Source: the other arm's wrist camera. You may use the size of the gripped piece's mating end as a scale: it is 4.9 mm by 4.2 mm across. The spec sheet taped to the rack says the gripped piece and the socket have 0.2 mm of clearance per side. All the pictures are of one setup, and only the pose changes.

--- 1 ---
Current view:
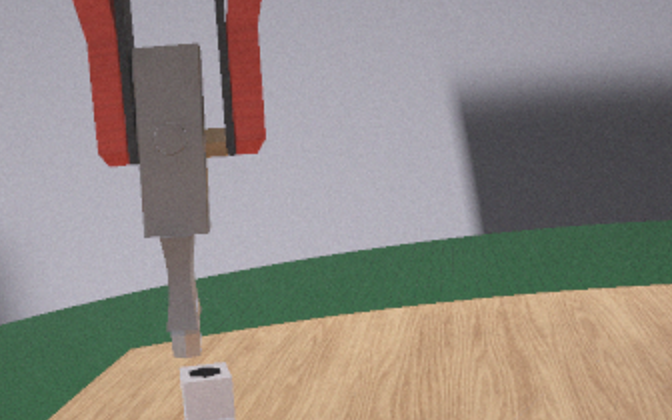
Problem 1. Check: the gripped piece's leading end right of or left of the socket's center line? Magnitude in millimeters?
Left, 2.4 mm
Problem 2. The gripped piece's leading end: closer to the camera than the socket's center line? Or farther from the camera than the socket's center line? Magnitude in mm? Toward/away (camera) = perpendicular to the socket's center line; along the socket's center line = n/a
Closer, 0.7 mm
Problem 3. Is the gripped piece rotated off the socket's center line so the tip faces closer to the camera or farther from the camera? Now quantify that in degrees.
Closer, 1.0°

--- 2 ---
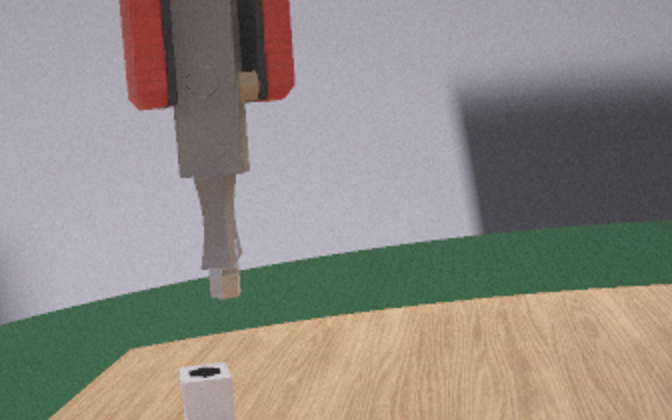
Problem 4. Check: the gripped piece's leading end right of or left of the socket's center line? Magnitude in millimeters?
Right, 4.2 mm
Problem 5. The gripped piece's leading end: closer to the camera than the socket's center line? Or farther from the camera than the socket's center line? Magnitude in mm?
Farther, 2.4 mm
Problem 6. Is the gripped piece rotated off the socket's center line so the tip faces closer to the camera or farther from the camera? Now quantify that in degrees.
0.0°

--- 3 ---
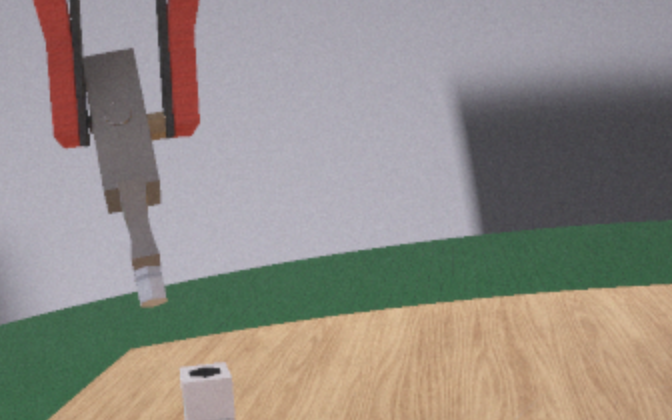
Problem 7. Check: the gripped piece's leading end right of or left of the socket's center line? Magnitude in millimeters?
Left, 6.8 mm
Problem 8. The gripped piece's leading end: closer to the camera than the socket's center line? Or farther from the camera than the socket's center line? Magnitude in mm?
Farther, 6.9 mm
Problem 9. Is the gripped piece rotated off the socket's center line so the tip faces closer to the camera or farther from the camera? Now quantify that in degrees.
Closer, 26.9°

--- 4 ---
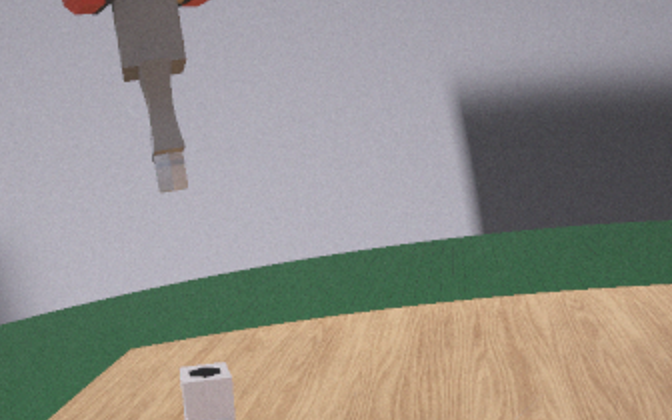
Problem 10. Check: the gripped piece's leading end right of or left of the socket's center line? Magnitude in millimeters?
Left, 2.0 mm
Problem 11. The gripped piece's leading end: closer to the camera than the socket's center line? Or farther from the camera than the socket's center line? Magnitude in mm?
Farther, 2.3 mm
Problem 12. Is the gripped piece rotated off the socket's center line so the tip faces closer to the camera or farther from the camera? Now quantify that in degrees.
Closer, 6.1°

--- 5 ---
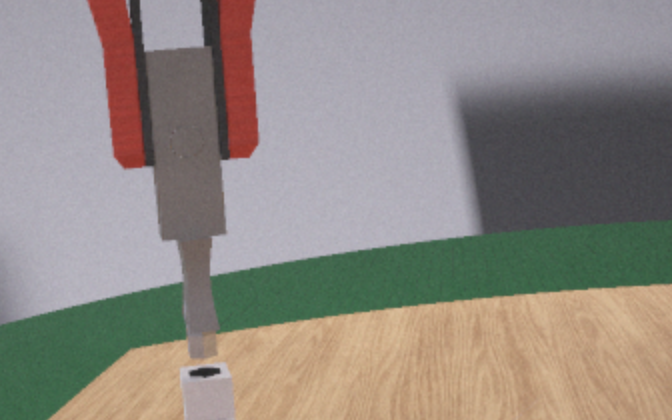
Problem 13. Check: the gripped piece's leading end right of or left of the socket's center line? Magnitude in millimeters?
0.0 mm
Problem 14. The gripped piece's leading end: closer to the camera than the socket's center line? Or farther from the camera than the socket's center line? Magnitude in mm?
0.0 mm
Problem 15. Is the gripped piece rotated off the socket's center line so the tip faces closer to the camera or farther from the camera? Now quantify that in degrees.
0.0°

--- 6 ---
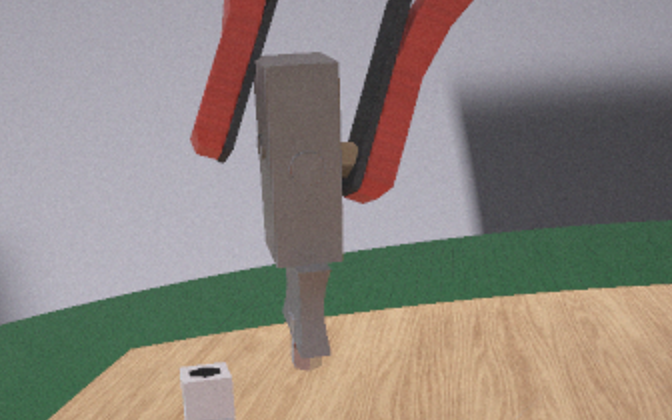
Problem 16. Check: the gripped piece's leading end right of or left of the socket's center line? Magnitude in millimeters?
Right, 15.6 mm
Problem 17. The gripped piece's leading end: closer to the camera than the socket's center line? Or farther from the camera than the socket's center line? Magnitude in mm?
Closer, 1.1 mm
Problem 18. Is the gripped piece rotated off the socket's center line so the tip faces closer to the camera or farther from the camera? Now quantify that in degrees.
Farther, 15.2°

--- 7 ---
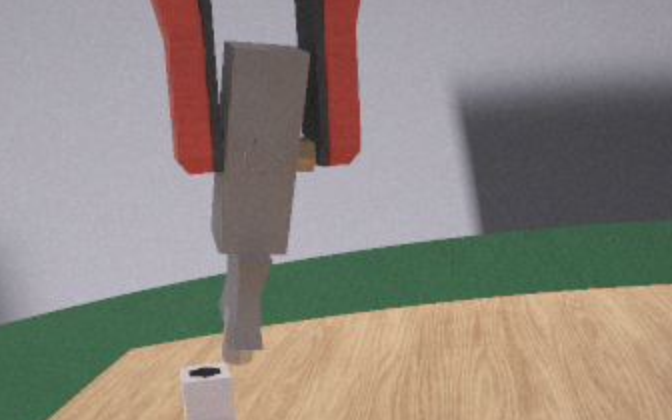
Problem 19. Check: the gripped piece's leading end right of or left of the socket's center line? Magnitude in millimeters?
Right, 5.0 mm
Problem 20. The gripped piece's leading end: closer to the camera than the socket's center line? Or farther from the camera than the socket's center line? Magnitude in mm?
Closer, 2.8 mm
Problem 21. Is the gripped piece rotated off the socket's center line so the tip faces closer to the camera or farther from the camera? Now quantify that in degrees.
Farther, 13.6°

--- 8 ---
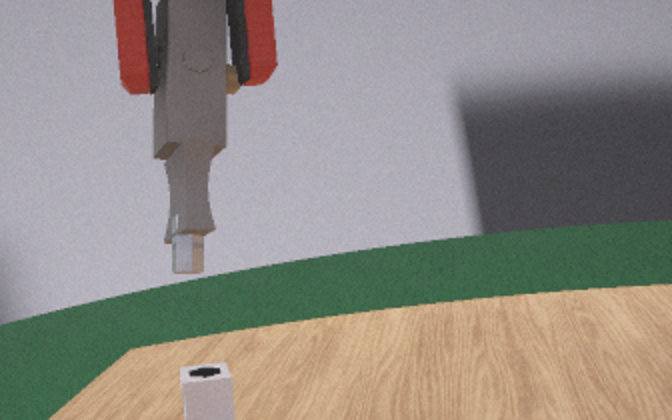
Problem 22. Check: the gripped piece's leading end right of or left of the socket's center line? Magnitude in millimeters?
Left, 1.1 mm
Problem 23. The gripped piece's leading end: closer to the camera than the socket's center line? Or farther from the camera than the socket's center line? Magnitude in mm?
Farther, 0.5 mm
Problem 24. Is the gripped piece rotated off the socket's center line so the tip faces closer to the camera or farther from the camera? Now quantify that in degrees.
Closer, 15.7°
